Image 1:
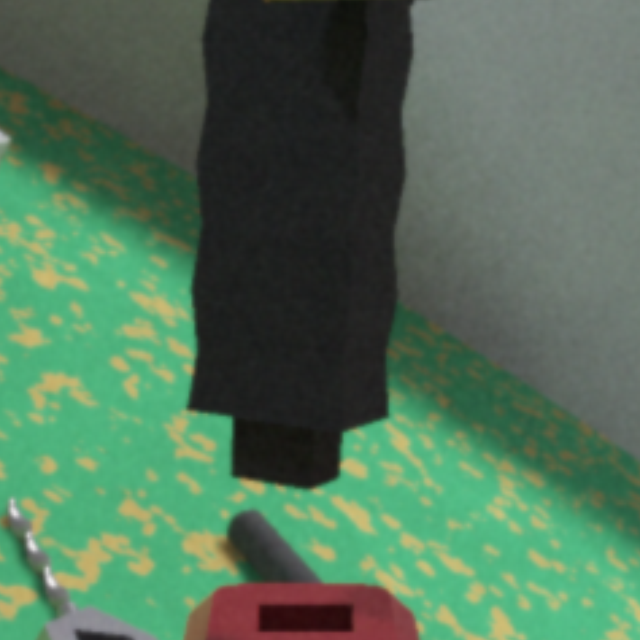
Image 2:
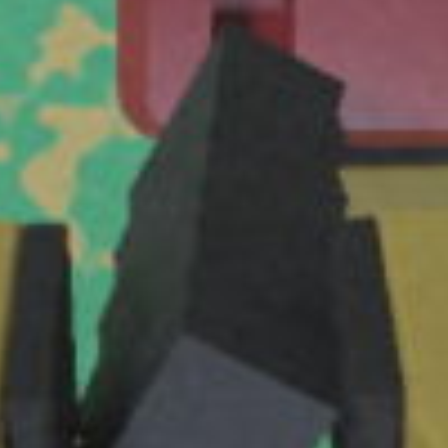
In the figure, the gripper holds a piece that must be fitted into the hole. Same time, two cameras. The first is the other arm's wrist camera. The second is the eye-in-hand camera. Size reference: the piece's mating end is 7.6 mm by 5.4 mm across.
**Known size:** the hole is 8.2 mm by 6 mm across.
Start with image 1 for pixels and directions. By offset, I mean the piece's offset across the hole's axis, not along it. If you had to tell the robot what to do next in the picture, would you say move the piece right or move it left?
I'd say move it right.

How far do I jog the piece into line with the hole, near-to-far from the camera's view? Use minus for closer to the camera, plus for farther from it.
-1.4 mm

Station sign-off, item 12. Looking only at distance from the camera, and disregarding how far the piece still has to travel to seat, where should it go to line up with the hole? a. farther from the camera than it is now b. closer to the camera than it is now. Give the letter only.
b

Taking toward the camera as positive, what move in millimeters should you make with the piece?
1.4 mm

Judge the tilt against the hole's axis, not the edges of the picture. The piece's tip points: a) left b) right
a

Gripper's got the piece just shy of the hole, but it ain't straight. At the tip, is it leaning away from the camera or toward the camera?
Toward

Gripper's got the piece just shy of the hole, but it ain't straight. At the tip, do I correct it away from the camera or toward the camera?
Away
